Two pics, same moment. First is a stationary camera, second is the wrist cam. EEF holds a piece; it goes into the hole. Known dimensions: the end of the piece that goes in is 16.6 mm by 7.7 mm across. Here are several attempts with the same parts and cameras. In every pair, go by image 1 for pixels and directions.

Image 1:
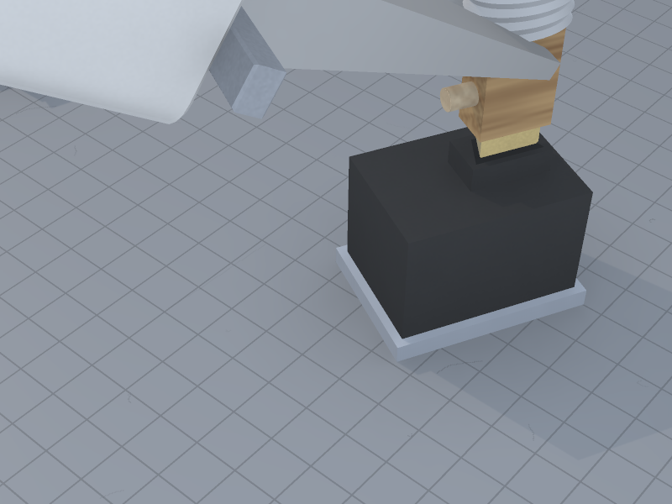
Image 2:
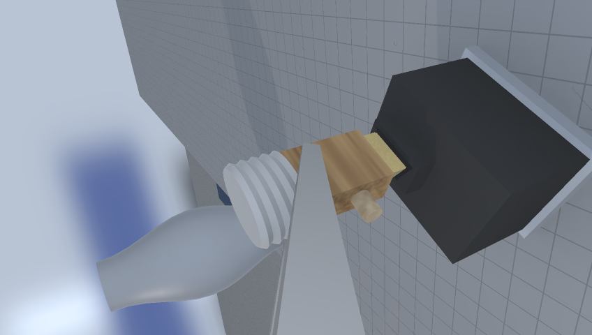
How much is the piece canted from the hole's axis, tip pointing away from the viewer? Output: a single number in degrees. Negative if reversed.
0
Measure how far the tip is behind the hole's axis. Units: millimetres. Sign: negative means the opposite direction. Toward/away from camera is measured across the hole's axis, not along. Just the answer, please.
0.0
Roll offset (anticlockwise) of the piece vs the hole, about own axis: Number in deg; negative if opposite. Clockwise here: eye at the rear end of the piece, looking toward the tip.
0
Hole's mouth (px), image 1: (501, 144)

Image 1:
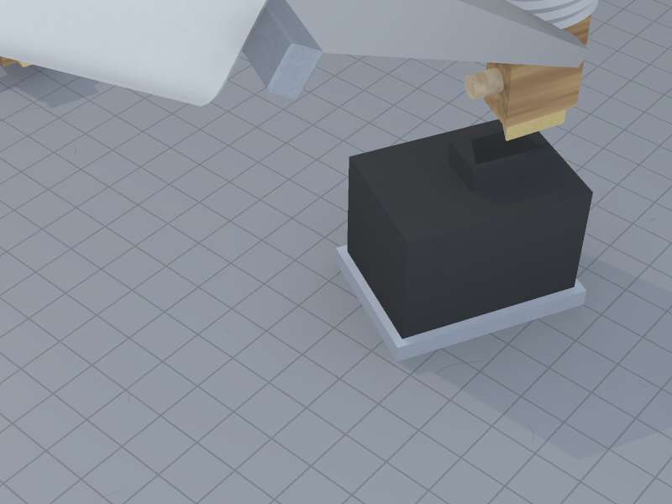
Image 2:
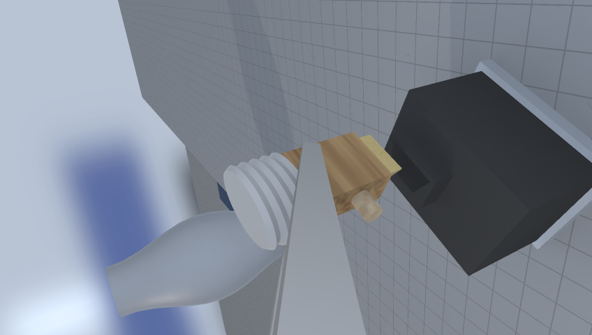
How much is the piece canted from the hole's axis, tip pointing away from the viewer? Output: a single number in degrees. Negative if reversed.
6
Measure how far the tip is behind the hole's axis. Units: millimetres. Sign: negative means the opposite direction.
3.2
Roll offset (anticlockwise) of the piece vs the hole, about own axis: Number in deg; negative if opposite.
0
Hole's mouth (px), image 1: (501, 144)

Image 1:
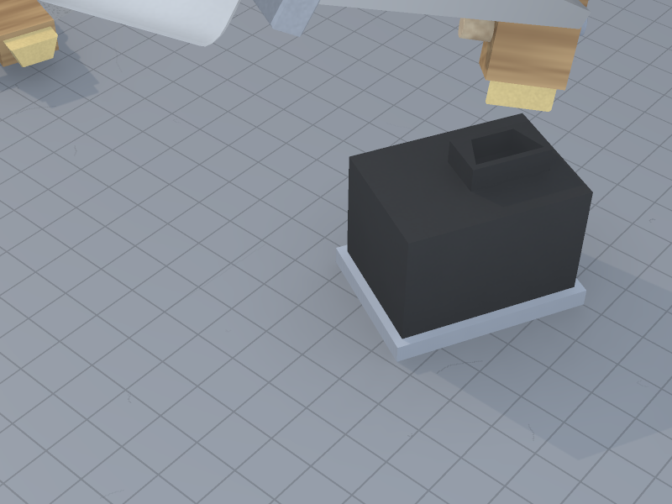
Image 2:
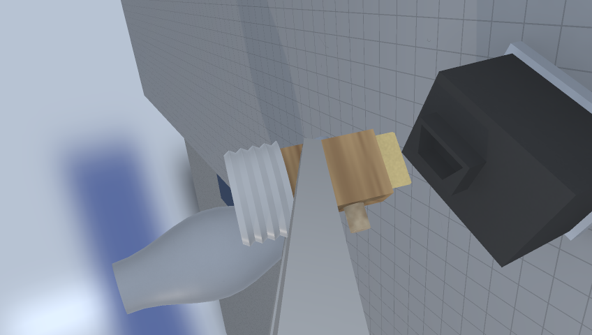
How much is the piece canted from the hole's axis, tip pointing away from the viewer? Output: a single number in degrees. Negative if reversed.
-15
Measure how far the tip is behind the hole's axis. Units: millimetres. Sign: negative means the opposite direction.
1.6
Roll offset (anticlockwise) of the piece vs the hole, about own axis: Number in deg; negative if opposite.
-21
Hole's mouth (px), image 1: (501, 144)

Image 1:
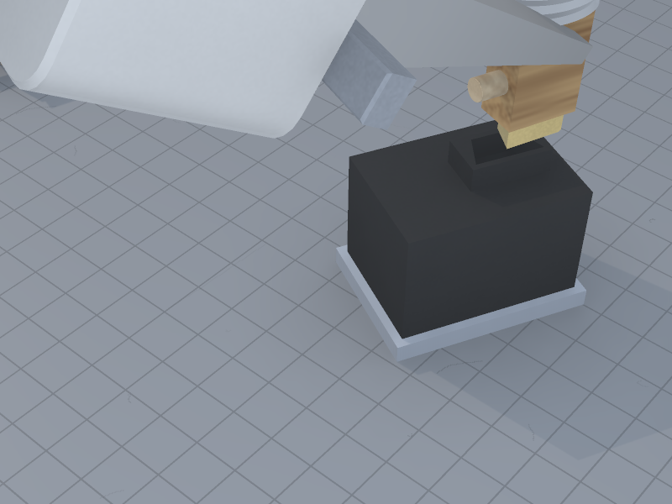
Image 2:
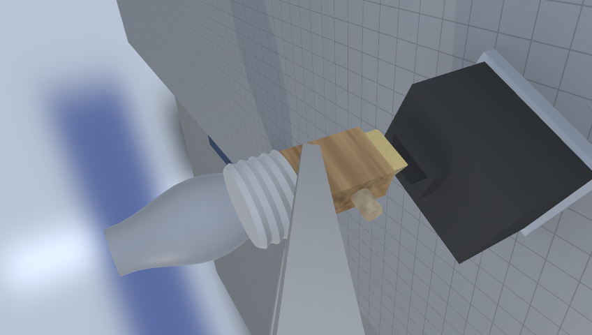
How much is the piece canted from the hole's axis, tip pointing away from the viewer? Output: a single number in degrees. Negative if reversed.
-2
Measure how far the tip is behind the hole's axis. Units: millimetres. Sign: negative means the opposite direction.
-3.8
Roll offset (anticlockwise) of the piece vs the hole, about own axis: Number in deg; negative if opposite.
7
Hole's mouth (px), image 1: (501, 144)

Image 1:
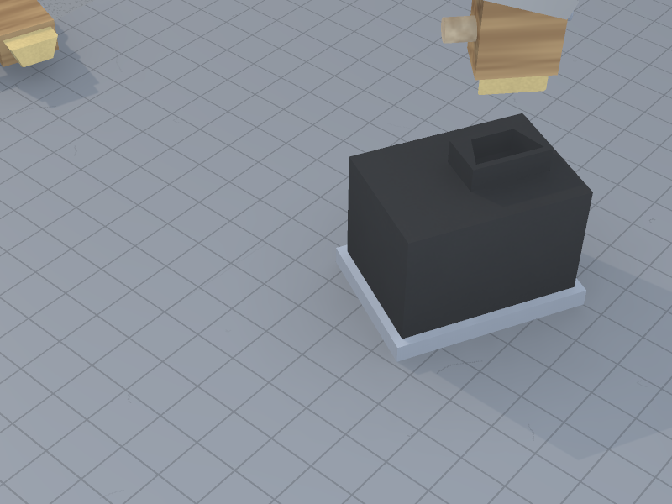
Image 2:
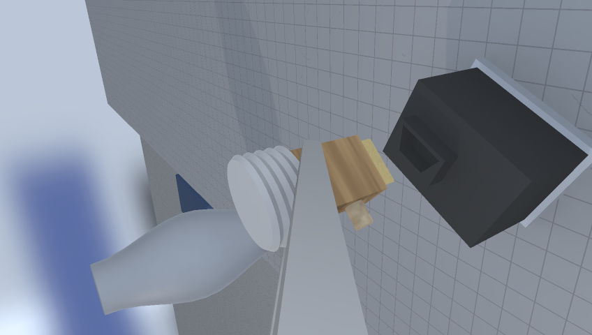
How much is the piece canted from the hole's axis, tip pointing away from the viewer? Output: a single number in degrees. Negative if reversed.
7
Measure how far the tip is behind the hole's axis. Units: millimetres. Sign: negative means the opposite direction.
-0.3
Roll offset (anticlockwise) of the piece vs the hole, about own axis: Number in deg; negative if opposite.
-17
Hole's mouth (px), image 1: (501, 144)
